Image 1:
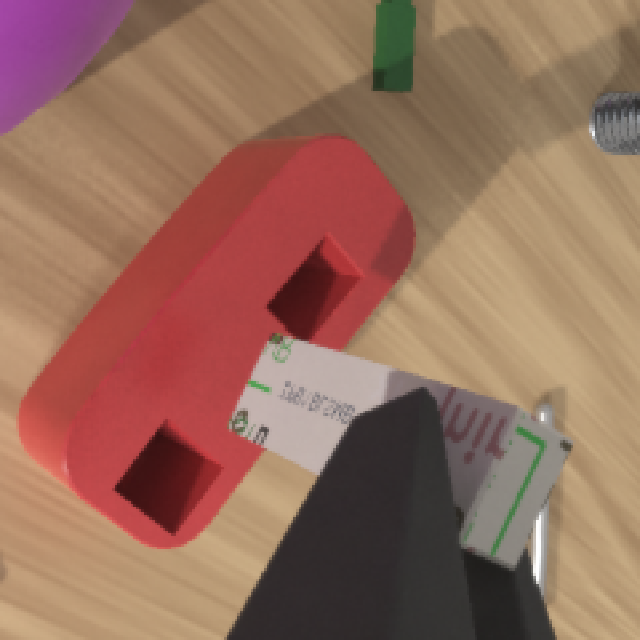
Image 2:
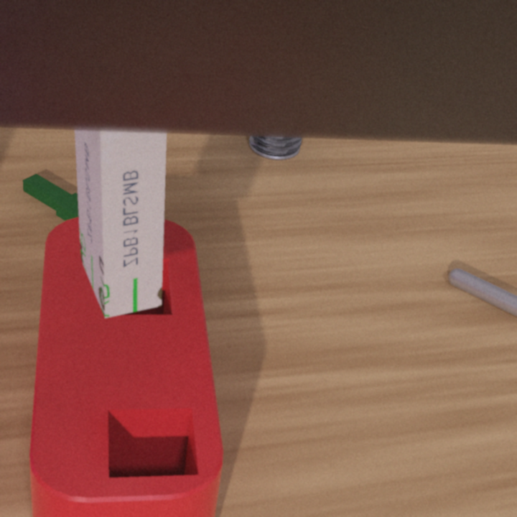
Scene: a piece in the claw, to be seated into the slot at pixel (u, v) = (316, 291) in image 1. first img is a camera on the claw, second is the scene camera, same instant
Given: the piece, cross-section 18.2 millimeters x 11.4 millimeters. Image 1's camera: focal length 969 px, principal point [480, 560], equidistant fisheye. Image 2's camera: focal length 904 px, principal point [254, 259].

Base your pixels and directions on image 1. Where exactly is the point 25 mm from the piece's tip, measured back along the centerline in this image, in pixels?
[346, 421]
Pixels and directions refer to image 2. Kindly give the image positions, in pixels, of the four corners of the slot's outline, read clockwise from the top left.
[115, 259], [167, 260], [172, 313], [116, 313]
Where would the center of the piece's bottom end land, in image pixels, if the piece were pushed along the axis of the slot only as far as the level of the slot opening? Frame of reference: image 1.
[214, 371]
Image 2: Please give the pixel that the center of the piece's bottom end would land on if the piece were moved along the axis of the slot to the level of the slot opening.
[117, 365]
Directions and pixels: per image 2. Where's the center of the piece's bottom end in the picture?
[120, 284]
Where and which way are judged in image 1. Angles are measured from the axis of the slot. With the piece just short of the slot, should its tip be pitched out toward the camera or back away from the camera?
Out toward the camera
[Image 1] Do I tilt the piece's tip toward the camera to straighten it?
Yes.
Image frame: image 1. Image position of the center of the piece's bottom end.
[272, 392]
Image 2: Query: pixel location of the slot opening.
[143, 285]
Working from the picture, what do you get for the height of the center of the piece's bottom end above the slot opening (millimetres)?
23
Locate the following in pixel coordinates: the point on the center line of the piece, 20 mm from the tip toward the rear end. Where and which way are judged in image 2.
[119, 205]
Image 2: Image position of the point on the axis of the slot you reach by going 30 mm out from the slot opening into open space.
[148, 182]
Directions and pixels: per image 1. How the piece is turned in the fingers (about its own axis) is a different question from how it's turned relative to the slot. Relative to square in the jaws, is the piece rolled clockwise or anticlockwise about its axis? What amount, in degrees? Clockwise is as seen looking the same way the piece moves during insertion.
15 degrees anticlockwise
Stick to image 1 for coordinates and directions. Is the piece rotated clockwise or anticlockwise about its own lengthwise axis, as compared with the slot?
anticlockwise
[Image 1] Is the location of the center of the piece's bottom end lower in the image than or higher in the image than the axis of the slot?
lower
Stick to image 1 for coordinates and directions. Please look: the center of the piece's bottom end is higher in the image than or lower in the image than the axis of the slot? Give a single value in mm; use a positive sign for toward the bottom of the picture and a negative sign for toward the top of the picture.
21
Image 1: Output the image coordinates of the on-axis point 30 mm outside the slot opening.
[405, 307]
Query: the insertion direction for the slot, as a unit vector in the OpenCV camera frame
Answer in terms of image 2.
[-0.12, 0.78, 0.61]
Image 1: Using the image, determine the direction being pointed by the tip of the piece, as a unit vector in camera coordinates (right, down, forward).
[-0.62, -0.32, 0.71]
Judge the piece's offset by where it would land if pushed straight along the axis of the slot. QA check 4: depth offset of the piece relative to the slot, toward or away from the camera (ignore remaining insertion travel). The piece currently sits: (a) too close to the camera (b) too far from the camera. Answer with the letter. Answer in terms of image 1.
a
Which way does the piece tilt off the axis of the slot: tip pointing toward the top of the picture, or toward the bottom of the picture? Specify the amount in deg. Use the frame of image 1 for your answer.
1 degree up
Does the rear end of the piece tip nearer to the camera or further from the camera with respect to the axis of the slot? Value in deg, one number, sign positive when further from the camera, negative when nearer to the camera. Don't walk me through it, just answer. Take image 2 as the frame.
-2
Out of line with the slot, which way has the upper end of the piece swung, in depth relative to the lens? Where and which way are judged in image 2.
Toward the lens
